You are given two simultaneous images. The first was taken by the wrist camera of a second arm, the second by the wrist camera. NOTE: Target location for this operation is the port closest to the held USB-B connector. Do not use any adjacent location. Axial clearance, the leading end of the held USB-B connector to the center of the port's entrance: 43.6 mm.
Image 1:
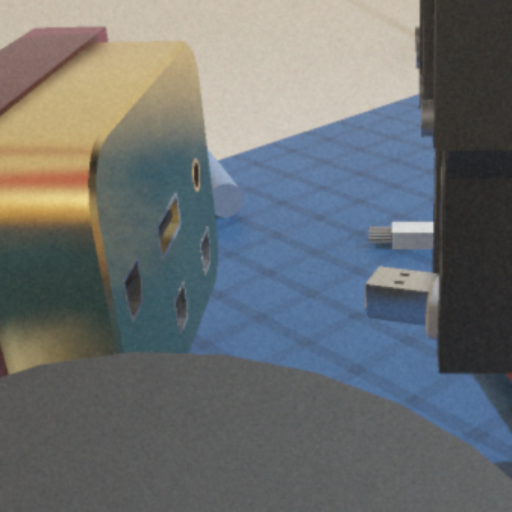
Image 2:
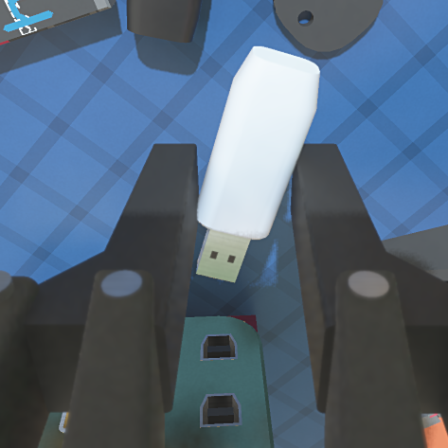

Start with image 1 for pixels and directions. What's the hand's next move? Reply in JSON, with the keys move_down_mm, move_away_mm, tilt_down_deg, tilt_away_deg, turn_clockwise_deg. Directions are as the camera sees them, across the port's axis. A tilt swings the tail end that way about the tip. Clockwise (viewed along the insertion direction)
{"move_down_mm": -0.6, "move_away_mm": -0.3, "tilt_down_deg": -7, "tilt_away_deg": 15, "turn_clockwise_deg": -4}

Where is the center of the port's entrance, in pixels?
(134, 290)

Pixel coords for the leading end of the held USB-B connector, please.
(371, 293)

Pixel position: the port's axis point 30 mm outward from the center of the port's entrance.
(296, 290)

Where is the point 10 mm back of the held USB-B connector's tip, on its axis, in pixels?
(425, 300)

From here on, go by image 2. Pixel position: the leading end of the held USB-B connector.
(216, 267)

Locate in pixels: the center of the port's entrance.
(220, 409)

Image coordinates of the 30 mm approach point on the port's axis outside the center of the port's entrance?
(217, 318)

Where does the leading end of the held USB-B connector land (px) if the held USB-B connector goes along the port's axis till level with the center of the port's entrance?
(220, 407)

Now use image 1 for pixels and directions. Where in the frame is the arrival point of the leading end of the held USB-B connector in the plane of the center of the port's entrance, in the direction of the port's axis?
(134, 293)

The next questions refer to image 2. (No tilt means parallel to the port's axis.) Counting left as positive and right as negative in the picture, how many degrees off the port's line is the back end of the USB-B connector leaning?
-16°

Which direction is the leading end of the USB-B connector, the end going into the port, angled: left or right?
left
